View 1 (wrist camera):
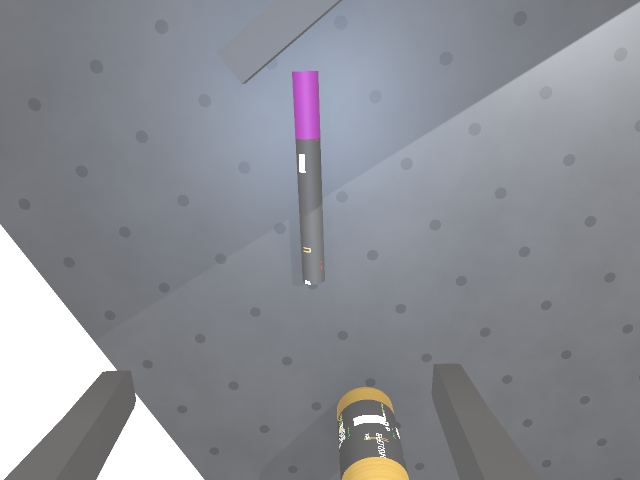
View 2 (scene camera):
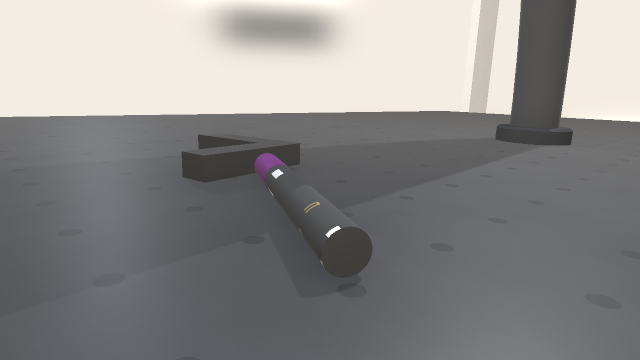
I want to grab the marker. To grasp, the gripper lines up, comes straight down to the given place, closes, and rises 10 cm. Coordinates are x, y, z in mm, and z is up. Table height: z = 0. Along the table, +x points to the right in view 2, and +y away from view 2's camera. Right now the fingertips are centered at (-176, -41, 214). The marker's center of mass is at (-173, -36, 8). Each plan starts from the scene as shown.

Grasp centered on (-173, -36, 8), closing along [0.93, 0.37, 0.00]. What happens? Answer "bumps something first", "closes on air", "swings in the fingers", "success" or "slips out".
success

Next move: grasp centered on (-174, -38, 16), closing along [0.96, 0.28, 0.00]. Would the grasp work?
No

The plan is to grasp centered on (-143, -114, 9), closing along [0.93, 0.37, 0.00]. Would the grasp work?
No.

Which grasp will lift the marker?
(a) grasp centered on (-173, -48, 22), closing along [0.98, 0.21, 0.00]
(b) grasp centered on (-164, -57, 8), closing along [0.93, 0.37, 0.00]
(b)

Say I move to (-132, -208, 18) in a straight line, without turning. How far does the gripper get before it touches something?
About 239 mm

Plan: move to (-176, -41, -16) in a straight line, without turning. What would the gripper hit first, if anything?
The table

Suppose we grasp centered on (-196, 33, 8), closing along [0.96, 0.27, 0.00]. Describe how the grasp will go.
A finger hits the L-shaped piece on the way in.

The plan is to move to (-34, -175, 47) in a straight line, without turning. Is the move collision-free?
No
